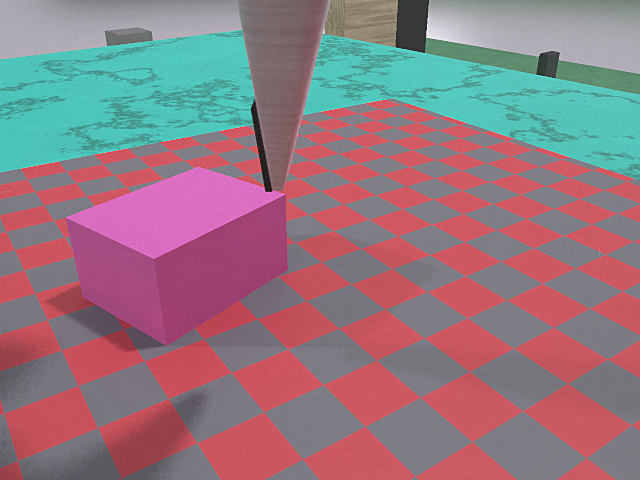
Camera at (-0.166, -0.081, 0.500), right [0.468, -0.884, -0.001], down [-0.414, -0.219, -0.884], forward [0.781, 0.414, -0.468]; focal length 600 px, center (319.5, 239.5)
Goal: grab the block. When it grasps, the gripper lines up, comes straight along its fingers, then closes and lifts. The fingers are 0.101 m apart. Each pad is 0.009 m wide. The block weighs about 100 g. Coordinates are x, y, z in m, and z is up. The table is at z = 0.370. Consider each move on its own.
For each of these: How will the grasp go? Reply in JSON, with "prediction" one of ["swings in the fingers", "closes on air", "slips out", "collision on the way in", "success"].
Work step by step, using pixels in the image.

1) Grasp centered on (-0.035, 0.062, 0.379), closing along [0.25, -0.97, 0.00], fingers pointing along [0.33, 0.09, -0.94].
Open fingertips: (20, 280) and (273, 316)
Their height above the table: 0.009 m
Way in: clear.
The fingers overlap it by 0.028 m from their tips.
They meet a corner or a slope.
That's too steep for friction to hold.
Answer: {"prediction": "slips out"}

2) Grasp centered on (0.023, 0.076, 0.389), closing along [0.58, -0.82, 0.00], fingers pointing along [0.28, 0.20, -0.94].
Open fingertips: (87, 214) and (318, 201)
Their height above the table: 0.019 m
Way in: clear.
The fingers overlap it by 0.019 m from their tips.
They meet a corner or a slope.
That's too steep for friction to hold.
Answer: {"prediction": "slips out"}

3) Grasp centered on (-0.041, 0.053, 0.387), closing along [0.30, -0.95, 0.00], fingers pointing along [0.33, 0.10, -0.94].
Open fingertips: (12, 279) and (288, 308)
Their height above the table: 0.017 m
Way in: clear.
The fingers overlap it by 0.018 m from their tips.
They meet a corner or a slope.
That's too steep for friction to hold.
Answer: {"prediction": "slips out"}
